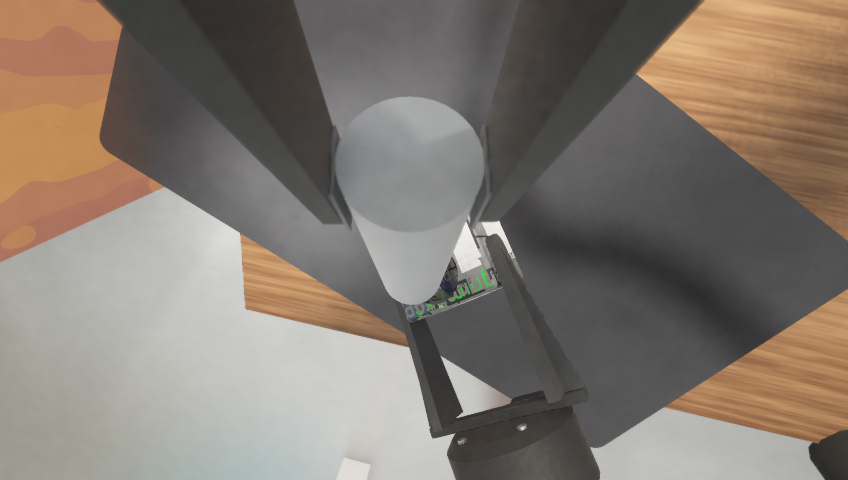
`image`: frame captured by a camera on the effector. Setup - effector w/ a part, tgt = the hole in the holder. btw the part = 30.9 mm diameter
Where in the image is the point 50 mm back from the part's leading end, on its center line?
(411, 252)
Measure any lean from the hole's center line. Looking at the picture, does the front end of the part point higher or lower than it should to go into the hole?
lower
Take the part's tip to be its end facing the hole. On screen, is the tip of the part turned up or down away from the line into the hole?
down
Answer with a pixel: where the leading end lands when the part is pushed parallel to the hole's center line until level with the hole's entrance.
(428, 272)
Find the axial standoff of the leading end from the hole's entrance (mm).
18.2 mm
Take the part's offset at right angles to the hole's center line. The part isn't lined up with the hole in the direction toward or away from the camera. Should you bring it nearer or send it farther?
Nearer
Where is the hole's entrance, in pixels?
(431, 274)
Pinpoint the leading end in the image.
(412, 275)
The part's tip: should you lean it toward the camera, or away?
toward
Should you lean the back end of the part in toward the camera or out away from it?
away
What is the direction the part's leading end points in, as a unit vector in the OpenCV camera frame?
[-0.04, 0.28, 0.96]
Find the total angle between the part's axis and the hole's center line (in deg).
34.3°
